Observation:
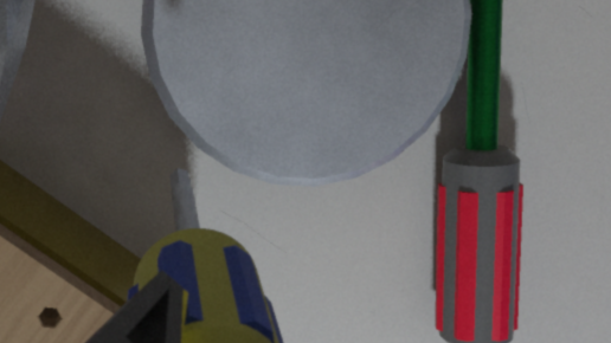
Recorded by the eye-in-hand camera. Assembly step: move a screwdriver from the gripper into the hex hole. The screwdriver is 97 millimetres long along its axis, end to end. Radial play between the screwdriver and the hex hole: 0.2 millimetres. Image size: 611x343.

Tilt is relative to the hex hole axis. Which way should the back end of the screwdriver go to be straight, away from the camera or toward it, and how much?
Toward the camera, 6 degrees.

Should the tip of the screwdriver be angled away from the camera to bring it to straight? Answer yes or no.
yes

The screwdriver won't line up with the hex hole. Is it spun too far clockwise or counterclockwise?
It's spun 7° too far clockwise.

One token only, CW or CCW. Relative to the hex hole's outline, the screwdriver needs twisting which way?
CCW

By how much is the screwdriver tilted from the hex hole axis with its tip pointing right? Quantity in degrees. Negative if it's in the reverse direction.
-1

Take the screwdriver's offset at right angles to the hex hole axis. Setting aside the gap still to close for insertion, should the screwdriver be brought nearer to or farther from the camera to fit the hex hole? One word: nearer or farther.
farther

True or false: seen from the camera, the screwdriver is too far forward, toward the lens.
True

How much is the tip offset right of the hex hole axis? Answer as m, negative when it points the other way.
0.0259

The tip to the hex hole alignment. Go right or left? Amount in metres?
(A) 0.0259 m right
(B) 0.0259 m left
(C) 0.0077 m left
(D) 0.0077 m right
B

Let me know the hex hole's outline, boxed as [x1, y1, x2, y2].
[39, 307, 60, 326]

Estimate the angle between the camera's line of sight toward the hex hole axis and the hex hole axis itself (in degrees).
20

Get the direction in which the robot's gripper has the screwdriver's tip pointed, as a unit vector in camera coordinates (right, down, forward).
[-0.10, -0.31, 0.94]

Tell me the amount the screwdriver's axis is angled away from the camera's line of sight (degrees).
18

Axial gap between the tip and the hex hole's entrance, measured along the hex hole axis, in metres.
0.0023 m

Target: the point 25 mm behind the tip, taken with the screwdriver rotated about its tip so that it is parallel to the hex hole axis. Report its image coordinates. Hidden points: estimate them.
[185, 204]

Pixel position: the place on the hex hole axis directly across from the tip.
[48, 320]

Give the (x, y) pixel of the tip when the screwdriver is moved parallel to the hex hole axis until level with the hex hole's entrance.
[179, 175]

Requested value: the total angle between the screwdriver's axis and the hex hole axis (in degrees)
6
